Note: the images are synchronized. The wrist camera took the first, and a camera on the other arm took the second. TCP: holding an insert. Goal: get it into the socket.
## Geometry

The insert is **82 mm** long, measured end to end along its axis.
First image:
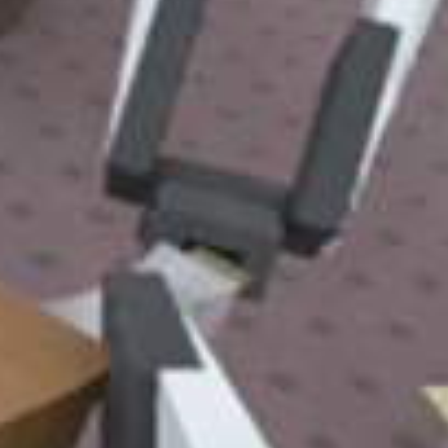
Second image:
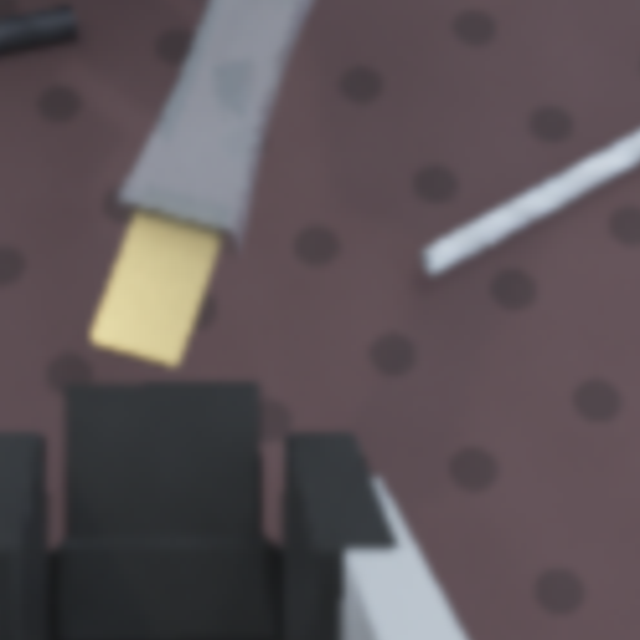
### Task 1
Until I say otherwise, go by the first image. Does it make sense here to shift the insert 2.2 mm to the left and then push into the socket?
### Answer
Not yet. Swing the insert's rear end 19° to the right and 4° away from the viewer, pivoting on its tip. Twist it 9° anticlockwise, as seen from its rear end. Then make that move, and guide it straight in.
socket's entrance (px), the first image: [208, 254]
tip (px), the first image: [224, 268]
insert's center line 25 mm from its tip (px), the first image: [149, 309]
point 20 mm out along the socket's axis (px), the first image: [202, 304]
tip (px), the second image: [134, 354]
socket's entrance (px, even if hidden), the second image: [160, 393]
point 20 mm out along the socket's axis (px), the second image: [156, 185]
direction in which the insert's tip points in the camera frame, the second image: [-0.32, 0.92, -0.21]
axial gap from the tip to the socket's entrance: 3.7 mm
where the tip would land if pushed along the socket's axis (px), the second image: [135, 394]
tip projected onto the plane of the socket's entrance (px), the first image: [225, 259]
